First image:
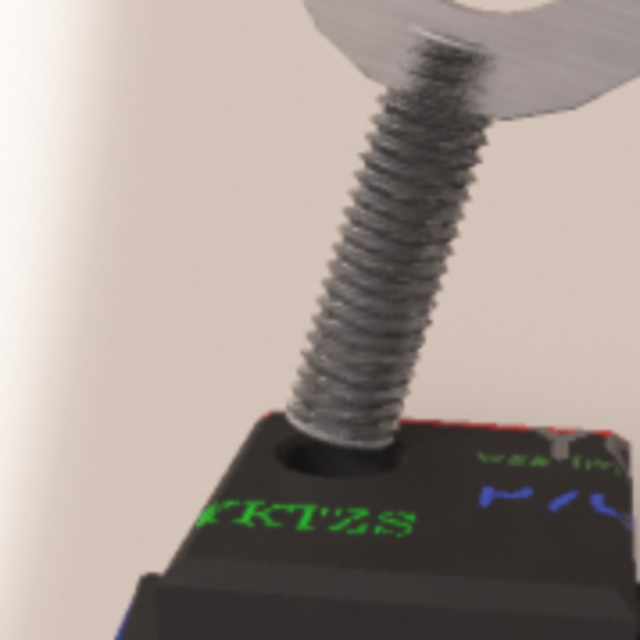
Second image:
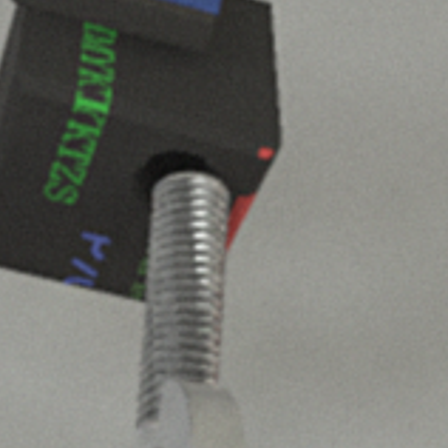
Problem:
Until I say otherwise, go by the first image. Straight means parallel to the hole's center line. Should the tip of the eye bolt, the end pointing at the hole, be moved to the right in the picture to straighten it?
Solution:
Yes
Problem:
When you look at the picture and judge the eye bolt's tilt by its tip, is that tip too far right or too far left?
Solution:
The tip is too far left.
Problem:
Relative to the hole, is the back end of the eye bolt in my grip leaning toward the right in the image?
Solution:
Yes
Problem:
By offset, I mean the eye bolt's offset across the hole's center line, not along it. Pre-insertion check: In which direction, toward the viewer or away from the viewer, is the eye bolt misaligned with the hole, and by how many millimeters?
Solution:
Away from the viewer, 2.0 mm
